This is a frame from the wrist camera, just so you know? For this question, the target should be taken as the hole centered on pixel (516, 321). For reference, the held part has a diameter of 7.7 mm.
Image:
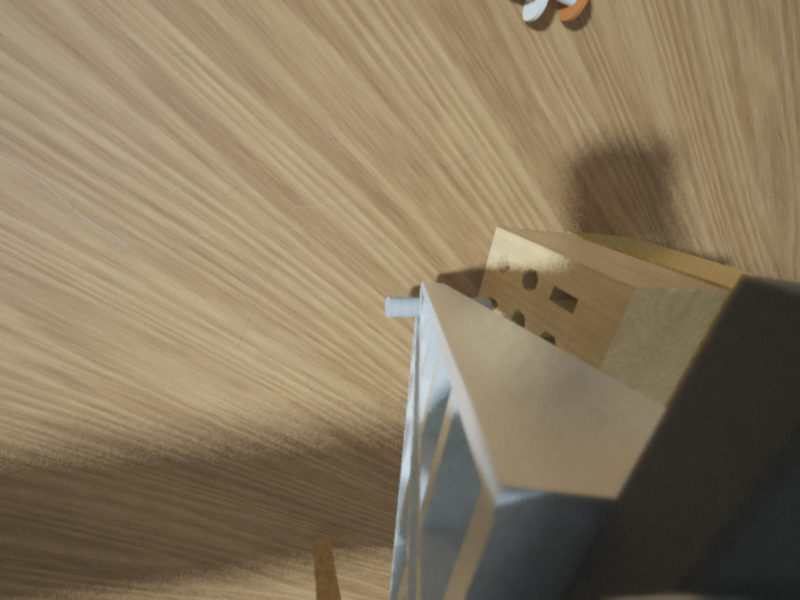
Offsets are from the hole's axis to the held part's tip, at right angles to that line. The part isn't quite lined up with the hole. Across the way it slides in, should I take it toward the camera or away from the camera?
toward
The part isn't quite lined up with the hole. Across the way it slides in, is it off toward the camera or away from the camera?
away
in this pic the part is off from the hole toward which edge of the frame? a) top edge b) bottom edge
a
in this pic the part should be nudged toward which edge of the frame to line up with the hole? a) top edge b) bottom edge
b
